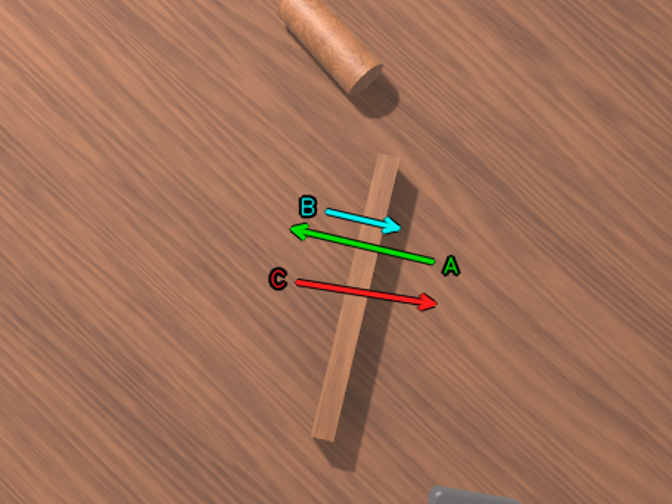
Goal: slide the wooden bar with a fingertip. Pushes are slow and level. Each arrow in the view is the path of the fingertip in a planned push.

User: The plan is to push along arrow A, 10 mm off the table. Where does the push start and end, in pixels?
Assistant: From [432, 261] to [293, 229]

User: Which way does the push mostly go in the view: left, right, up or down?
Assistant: left

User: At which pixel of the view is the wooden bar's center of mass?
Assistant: [355, 296]

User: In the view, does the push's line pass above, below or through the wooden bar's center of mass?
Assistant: Above it

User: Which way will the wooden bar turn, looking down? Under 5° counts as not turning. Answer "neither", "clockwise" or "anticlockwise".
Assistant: anticlockwise
